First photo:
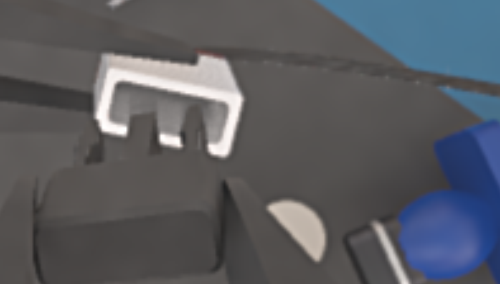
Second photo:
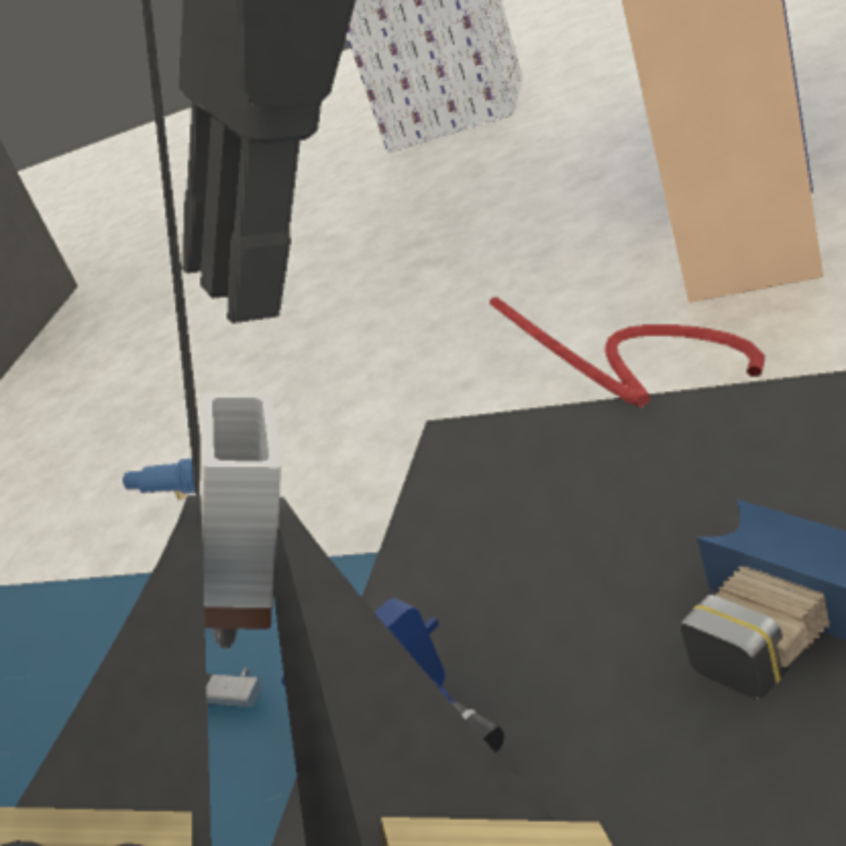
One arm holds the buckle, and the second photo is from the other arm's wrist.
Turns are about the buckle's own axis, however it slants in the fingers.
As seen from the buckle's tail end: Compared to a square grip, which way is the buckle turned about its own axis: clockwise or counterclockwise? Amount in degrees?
11.4° counterclockwise
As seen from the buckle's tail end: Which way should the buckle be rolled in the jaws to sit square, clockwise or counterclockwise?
clockwise
